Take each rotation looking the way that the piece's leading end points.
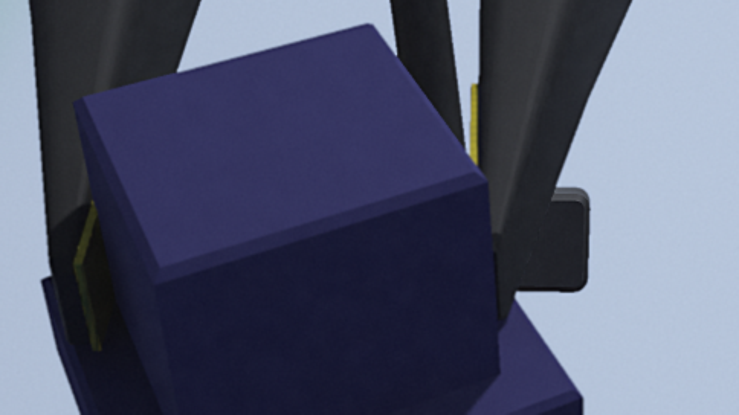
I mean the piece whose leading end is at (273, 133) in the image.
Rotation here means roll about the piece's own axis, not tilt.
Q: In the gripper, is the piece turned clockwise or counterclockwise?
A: Clockwise

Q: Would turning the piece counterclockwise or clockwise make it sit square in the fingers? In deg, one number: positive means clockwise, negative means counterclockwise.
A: -23
